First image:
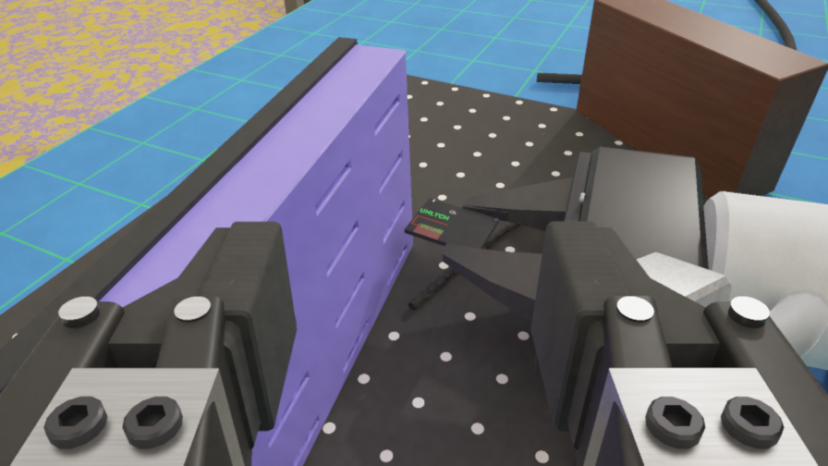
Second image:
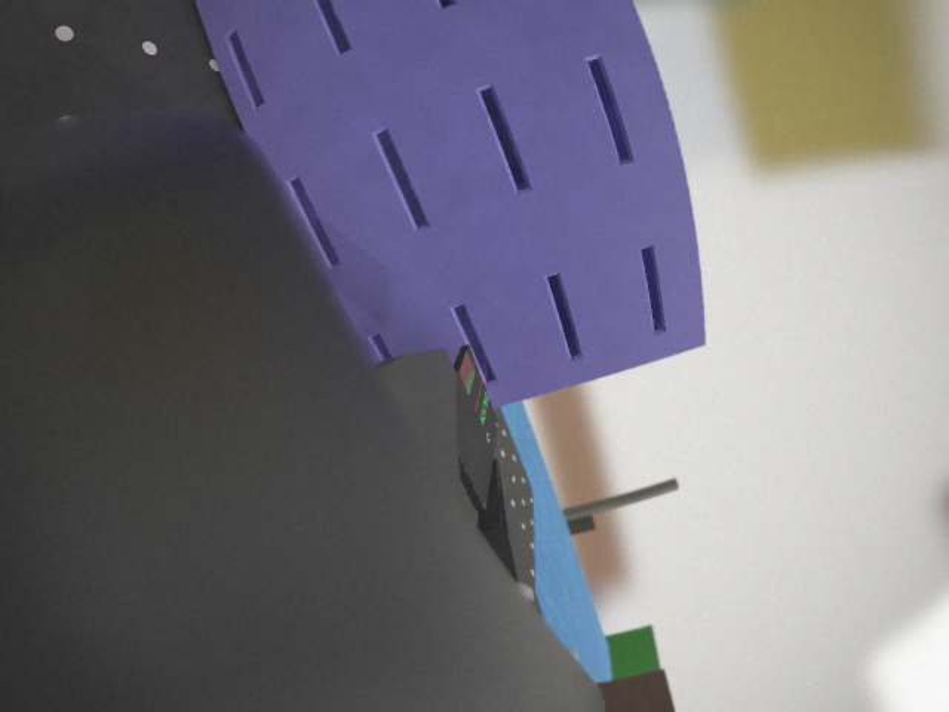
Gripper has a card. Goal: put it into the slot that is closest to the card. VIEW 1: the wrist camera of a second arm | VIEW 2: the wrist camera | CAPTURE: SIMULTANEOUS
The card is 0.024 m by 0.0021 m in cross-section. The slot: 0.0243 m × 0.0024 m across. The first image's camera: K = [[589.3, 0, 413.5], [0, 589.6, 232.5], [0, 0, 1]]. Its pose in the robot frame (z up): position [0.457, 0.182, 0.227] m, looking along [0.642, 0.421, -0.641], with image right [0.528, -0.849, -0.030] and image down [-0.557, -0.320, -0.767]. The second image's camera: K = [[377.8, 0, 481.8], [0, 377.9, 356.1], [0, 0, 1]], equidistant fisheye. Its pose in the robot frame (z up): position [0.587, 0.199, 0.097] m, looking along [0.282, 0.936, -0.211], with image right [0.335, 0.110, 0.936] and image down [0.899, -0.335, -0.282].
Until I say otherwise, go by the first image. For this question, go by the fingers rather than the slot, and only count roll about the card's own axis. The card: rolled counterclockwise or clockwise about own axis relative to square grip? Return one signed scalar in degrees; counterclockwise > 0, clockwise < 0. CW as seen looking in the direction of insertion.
0
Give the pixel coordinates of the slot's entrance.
(394, 220)
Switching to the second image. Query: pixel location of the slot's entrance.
(475, 346)
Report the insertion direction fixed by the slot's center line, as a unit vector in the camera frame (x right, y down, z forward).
[0.03, -0.54, 0.84]
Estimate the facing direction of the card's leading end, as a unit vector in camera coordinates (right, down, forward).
[0.12, -0.43, 0.89]
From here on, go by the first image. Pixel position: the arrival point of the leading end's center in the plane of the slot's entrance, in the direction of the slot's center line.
(400, 211)
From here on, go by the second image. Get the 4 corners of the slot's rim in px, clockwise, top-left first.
(453, 309), (462, 306), (494, 380), (486, 383)
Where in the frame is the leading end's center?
(480, 385)
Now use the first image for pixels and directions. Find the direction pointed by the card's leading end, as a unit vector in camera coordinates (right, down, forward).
[-0.90, -0.30, 0.33]
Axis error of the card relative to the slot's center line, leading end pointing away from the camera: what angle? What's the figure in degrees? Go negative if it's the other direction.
+4
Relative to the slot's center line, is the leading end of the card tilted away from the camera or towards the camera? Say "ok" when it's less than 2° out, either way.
Away
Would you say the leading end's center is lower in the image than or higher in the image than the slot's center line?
Higher
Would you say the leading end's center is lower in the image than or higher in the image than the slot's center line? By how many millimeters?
Higher, 4.1 mm
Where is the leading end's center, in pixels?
(417, 214)
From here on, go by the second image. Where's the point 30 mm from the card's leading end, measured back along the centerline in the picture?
(462, 463)
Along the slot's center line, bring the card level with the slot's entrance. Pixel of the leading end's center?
(481, 369)
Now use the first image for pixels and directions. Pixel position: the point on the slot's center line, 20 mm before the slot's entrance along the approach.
(441, 229)
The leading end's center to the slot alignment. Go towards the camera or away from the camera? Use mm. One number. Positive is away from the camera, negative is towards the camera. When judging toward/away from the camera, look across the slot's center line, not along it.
-6.2
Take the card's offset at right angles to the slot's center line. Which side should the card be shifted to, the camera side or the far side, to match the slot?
The camera side, 6.2 mm.
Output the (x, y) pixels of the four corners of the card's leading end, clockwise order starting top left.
(429, 197), (429, 201), (404, 232), (404, 228)
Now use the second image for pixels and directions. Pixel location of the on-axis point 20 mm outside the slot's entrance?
(471, 393)
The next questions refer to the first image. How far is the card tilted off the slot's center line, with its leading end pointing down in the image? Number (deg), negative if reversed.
-7
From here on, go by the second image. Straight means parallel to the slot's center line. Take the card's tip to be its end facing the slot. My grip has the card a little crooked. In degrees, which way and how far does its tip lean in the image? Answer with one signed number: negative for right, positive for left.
-5°
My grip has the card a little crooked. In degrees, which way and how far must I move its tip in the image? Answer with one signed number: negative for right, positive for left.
5°
